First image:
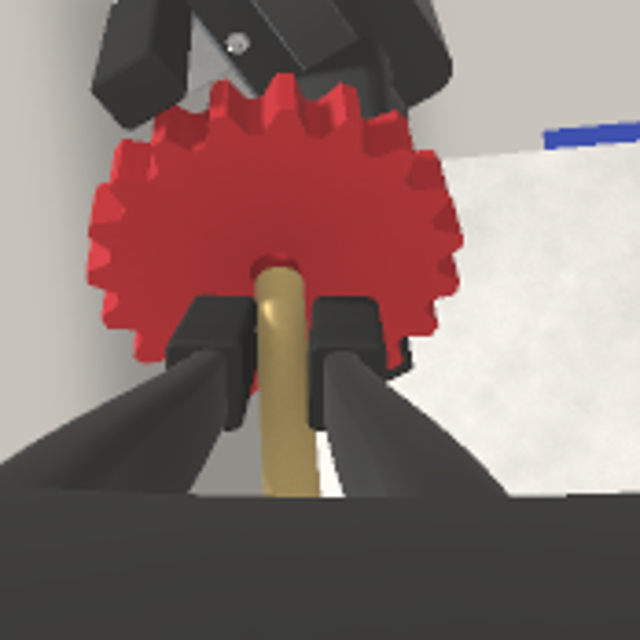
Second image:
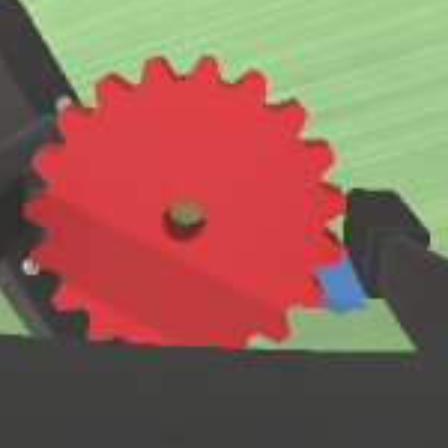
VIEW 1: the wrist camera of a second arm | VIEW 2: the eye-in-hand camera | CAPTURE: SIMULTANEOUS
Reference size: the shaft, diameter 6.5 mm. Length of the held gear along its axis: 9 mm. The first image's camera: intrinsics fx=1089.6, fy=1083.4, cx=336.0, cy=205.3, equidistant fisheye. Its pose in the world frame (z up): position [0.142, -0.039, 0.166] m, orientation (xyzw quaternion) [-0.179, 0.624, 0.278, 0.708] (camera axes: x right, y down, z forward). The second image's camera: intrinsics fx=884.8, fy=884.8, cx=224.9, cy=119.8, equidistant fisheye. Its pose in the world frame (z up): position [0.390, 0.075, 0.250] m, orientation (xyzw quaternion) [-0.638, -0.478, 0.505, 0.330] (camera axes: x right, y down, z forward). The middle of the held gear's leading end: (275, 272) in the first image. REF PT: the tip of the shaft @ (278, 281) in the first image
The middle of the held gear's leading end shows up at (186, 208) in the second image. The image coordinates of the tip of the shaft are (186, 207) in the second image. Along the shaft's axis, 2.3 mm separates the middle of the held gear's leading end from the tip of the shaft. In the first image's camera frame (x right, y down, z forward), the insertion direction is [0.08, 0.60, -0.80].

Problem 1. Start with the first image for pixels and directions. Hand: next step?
It's lined up and straight, so guide it straight on.
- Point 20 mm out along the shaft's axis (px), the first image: (273, 194)
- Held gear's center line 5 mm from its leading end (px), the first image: (274, 249)
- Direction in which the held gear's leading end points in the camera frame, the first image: [0.07, 0.59, -0.80]
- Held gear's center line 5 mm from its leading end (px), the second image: (185, 215)
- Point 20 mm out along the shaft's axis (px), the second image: (179, 239)
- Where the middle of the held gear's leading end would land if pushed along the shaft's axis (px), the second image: (187, 204)
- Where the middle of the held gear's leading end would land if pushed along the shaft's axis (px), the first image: (275, 283)

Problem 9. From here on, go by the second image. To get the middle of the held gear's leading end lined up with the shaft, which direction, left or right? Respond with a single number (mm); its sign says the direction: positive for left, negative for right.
0
